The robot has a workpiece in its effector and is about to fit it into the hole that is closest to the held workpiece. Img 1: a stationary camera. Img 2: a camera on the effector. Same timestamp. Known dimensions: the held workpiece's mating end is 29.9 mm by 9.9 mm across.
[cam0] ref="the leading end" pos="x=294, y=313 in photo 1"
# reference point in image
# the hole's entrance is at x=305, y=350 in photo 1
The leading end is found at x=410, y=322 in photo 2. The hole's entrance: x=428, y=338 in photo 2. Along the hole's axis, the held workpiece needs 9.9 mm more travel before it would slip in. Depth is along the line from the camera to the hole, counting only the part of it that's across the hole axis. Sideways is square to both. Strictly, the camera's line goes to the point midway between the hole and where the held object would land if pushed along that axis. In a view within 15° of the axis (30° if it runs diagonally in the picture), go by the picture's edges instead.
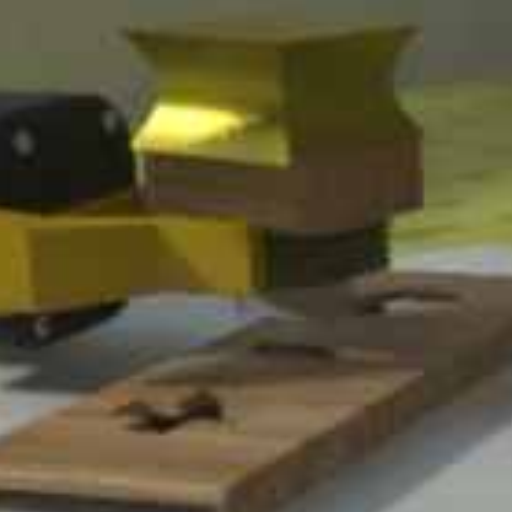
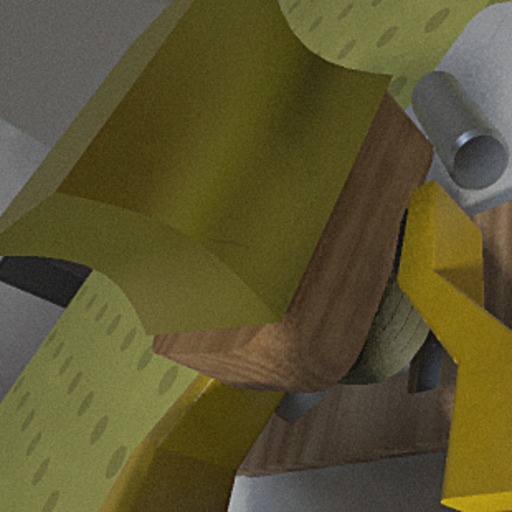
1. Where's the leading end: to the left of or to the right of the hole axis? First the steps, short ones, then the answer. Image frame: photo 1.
Leading end at x=294, y=313, hole at x=305, y=350
Gap along the axis ≈ 9.9 mm
Pushed straight in, it lands at x=297, y=353
Its miss has a component of 8.2 px to the left
Scale that way ≈ 4.25 px/mm
Offset = 8.2 / 4.25 = 1.9 mm
Answer: Left
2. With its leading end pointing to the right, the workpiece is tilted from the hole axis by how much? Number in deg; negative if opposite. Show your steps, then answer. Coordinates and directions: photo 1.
Leading end at x=294, y=313
50 mm back along its center line: x=279, y=108
If it were straight, that would be at x=275, y=108
The difference has a component of 4.1 px to the right
At about 4.41 px/mm, that's 4.1 / 4.41 = 0.9 mm
Its tail end leans asin(0.9 / 50) = 1° that way, so its leading end points to the left
Answer: -1
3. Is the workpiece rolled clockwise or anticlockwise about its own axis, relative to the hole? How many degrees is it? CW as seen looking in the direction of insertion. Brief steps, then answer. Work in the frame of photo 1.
Across its leading end, its midline runs from x=250, y=306 to x=339, y=320
Matched to the hole, that would run from x=242, y=309 to x=346, y=317
So it's rolled about 12° clockwise
Answer: Clockwise, 12°
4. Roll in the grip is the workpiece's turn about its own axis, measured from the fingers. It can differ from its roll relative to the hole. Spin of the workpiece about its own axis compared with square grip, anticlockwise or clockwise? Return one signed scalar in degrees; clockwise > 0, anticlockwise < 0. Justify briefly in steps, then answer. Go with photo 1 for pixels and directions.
Across its leading end, its midline runs from x=250, y=306 to x=339, y=320
Square in the fingers, that would run from x=241, y=309 to x=347, y=317
So it's rolled about 14° clockwise
Answer: +14
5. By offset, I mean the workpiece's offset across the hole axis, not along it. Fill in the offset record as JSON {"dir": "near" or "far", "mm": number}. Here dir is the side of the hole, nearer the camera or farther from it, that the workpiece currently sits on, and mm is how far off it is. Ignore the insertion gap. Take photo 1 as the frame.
{"dir": "near", "mm": 1.5}
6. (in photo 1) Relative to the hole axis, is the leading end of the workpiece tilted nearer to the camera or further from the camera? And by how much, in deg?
Further, 1°
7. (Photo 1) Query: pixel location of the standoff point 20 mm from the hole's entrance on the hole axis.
x=298, y=271
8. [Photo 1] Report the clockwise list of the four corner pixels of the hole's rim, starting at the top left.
x=239, y=352, x=262, y=342, x=371, y=348, x=350, y=360
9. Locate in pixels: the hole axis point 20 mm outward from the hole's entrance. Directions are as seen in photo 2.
x=375, y=301
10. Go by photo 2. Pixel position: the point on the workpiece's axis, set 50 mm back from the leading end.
x=224, y=184
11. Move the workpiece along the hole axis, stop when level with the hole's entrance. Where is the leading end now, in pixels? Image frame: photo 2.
x=435, y=339
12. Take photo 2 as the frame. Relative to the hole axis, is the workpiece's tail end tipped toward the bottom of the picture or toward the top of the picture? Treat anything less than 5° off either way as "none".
none
